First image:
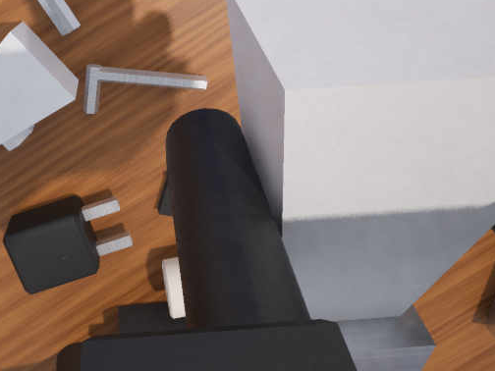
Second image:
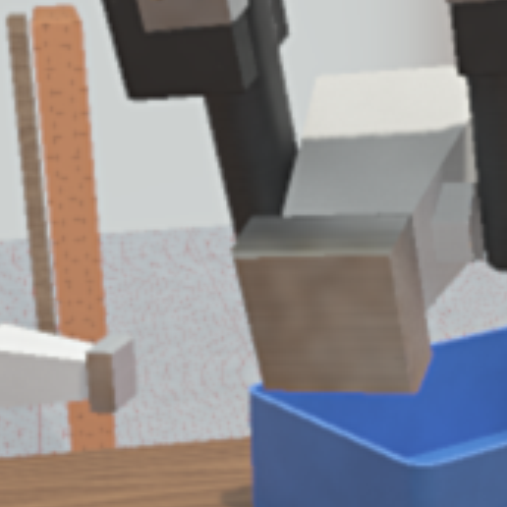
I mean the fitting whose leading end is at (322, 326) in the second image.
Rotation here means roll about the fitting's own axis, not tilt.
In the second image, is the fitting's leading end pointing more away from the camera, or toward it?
toward
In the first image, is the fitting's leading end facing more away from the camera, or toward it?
away
